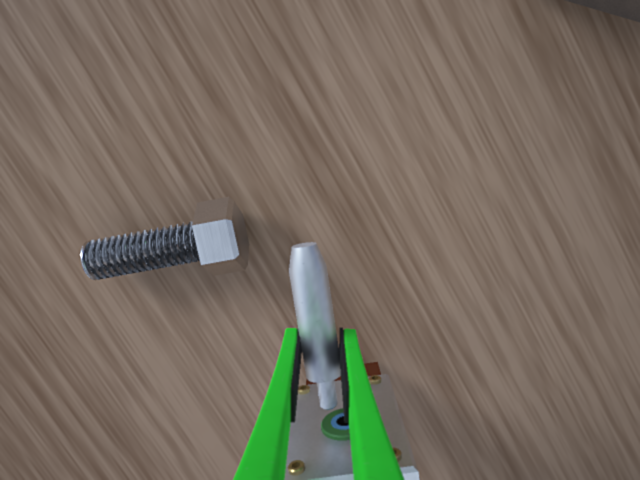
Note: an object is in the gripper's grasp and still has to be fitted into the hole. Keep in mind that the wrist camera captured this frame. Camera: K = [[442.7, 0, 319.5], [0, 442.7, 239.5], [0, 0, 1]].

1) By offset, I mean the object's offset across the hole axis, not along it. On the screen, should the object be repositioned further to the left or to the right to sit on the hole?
It should be repositioned further to the right.
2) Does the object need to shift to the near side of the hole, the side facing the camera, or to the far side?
near
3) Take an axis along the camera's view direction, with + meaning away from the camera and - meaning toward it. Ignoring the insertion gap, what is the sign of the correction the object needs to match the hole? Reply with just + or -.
-
